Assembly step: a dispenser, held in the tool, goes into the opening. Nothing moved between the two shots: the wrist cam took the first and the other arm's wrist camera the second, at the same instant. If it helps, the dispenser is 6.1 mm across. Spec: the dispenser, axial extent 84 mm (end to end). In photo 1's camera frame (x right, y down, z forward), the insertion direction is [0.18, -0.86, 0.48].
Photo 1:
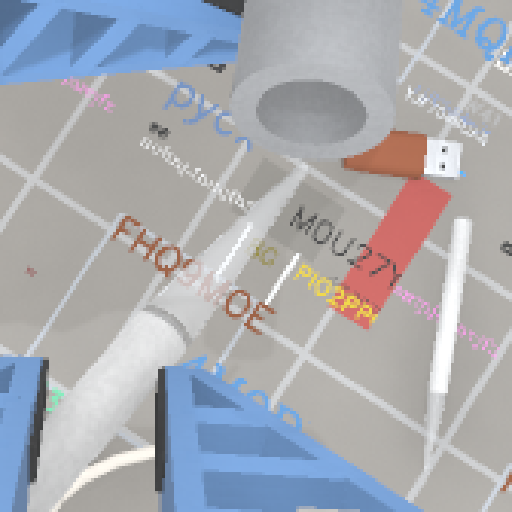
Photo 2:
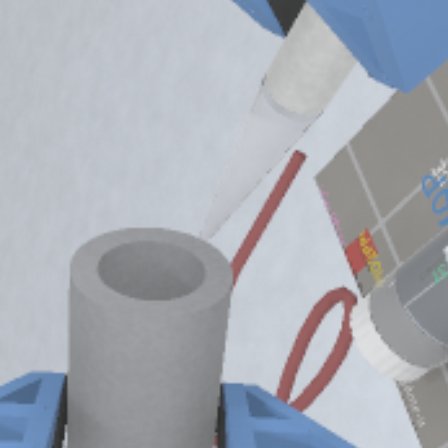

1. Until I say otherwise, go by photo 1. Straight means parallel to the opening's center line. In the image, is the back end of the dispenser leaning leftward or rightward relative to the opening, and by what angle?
Leftward, 28.9°
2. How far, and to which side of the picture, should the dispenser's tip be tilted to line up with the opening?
28.9° to the left
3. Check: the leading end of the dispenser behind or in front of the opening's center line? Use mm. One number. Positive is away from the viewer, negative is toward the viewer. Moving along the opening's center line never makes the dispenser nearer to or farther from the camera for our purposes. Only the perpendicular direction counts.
6.6
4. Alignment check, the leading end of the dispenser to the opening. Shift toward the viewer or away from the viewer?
toward
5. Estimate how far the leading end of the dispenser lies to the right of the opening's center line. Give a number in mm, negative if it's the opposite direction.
-0.1
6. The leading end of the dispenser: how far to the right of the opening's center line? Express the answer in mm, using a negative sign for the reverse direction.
-0.1
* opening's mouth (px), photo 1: (311,113)
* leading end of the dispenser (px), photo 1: (304,167)
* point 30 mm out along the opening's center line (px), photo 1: (282,369)
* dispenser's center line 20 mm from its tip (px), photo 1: (194,294)
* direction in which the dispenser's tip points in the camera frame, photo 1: [0.63, -0.68, 0.36]
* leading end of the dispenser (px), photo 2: (204,236)
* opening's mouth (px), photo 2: (151,269)
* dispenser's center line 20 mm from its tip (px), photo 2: (274,124)
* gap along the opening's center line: 2.4 mm
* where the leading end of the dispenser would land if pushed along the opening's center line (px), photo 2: (203,254)
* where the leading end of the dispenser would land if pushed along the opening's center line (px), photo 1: (306,149)
